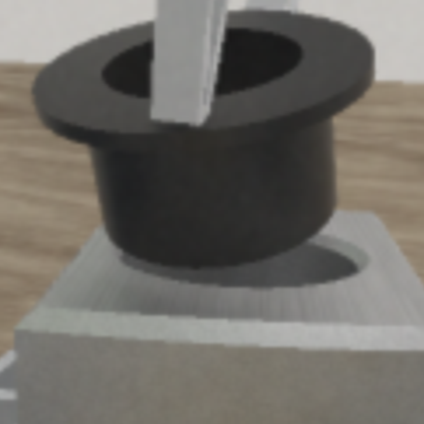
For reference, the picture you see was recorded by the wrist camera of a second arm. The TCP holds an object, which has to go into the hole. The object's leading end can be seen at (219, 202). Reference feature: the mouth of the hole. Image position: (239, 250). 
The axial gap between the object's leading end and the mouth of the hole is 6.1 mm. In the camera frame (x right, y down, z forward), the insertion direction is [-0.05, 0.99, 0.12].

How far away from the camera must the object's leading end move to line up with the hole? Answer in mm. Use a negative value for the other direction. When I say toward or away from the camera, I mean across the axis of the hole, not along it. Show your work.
Leading end at (219, 202), hole at (239, 250)
Gap along the axis ≈ 6.1 mm
Pushed straight in, it lands at (217, 252)
Its miss has a component of 3.2 px toward the camera
Scale that way ≈ 2.06 px/mm
Offset = 3.2 / 2.06 = 1.6 mm
Answer: +1.6
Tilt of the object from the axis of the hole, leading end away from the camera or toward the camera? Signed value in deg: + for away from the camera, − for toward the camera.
+18
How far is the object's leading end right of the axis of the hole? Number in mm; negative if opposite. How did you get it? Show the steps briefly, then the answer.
Leading end at (219, 202), hole at (239, 250)
Gap along the axis ≈ 6.1 mm
Pushed straight in, it lands at (217, 252)
Its miss has a component of 22.4 px left
Scale that way ≈ 8.33 px/mm
Offset = 22.4 / 8.33 = 2.7 mm
Answer: -2.7
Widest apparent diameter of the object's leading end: 235 px
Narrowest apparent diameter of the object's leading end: 115 px
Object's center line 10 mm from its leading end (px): (209, 125)
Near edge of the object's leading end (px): (221, 267)
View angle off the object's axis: 61°
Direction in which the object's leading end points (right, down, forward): [0.09, 0.90, 0.42]
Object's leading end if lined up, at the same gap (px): (242, 201)
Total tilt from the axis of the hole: 20°
